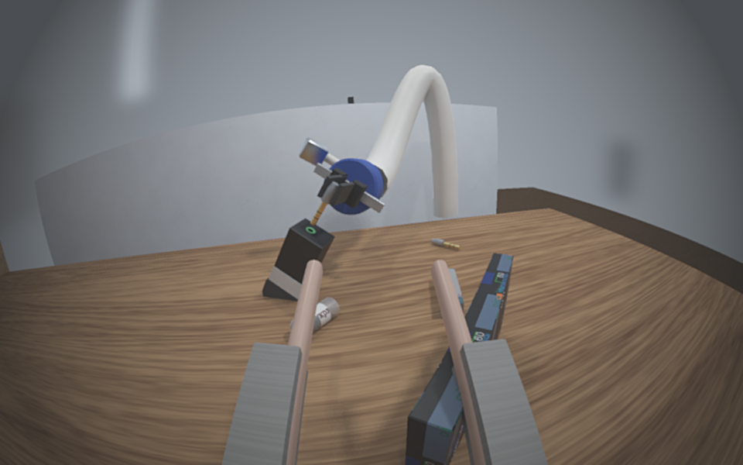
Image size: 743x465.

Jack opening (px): (310, 230)
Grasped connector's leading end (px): (312, 224)
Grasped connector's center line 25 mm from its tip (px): (323, 205)
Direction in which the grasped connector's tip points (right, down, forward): [-0.52, 0.77, 0.37]
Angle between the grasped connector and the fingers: 93°
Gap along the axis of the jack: 7.7 mm
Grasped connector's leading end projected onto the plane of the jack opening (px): (310, 230)

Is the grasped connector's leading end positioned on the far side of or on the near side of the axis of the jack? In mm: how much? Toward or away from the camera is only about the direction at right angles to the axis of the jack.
Hard to tell from this view: somewhere between 5.0 mm to the near side and 5.0 mm to the far side. I'd look again from closer, or from another side.

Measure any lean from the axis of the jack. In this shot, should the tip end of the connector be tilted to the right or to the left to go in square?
It should be tilted to the right.

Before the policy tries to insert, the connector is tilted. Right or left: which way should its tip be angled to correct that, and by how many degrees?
Right, 3 degrees
